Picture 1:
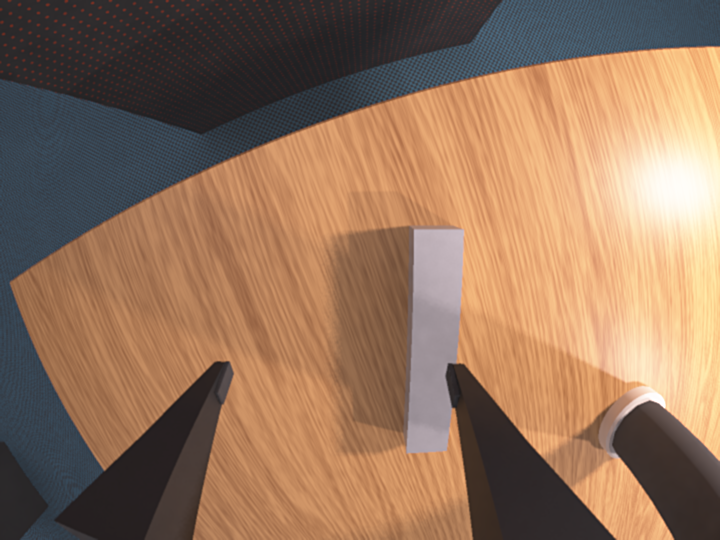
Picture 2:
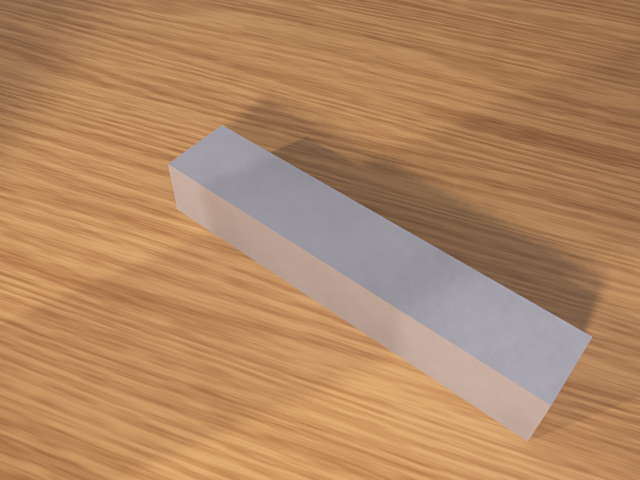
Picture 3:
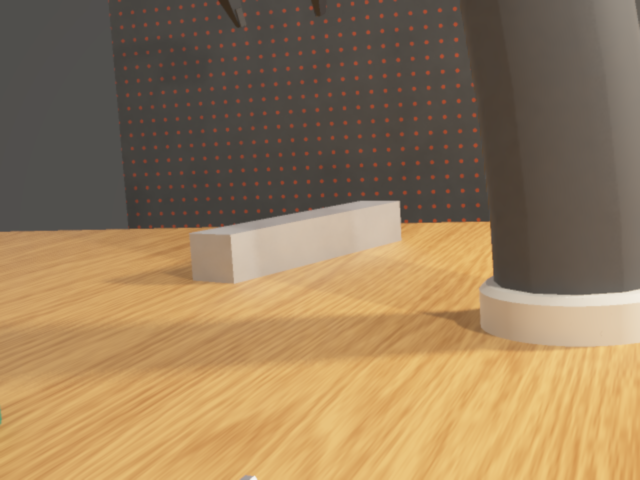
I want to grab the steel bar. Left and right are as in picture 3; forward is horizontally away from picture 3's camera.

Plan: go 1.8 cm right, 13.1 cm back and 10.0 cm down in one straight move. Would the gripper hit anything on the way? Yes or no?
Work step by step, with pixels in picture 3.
Path of the gripper's tip: (279, 21) to (308, 152)
Height above the table: 17.7 cm to 7.7 cm
Nothing is in the way.
Answer: No
